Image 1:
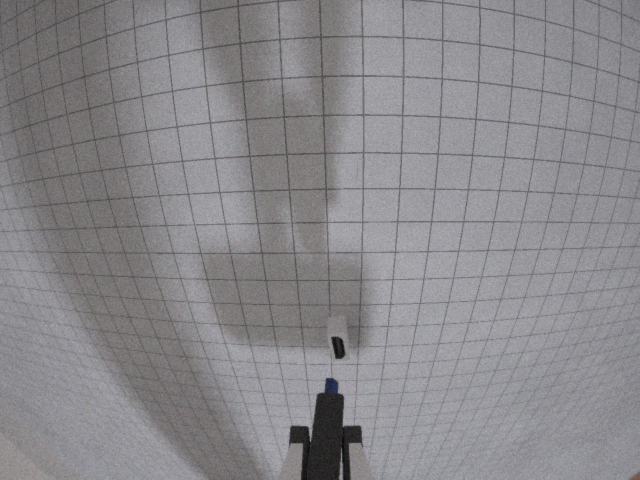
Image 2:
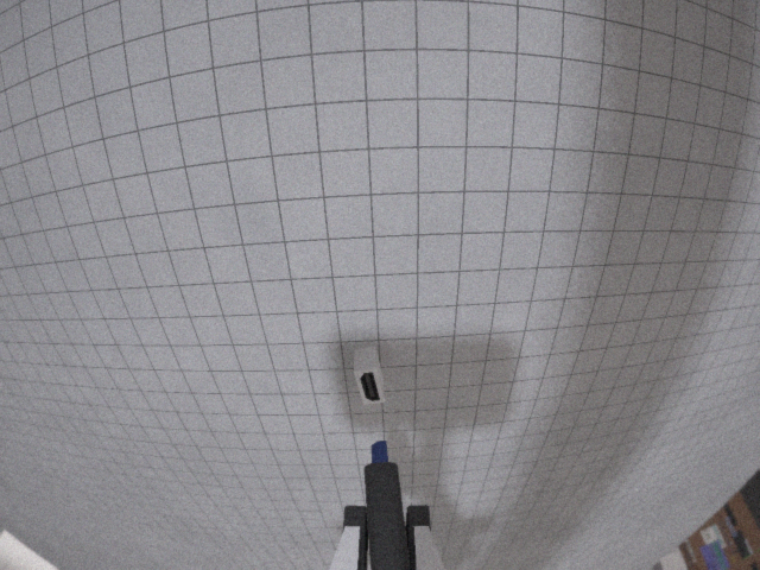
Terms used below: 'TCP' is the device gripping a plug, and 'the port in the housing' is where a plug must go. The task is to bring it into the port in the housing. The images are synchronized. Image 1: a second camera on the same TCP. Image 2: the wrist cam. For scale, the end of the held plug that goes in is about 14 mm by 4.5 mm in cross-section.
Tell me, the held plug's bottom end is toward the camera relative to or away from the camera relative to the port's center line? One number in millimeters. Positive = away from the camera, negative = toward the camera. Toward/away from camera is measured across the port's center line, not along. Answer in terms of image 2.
3

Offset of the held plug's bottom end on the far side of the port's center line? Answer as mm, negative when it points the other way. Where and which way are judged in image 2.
3

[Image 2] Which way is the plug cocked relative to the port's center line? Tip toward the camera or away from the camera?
toward

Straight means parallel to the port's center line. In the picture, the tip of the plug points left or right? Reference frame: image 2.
left

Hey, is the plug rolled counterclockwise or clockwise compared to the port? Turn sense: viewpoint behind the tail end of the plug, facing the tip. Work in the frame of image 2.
clockwise
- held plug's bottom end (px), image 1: (332, 389)
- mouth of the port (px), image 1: (338, 348)
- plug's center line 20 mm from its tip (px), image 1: (328, 435)
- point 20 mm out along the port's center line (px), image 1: (338, 385)
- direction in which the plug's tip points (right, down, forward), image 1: [0.08, -0.44, 0.89]
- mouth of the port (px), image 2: (369, 387)
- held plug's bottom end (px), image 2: (378, 452)
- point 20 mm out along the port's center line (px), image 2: (370, 435)
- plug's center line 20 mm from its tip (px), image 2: (384, 512)
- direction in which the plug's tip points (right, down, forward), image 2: [-0.08, -0.57, 0.82]
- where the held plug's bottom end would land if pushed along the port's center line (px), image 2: (376, 393)
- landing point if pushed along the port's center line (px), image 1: (333, 342)

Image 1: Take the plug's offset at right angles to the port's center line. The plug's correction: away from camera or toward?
Away from the camera.

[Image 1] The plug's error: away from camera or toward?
Toward the camera.
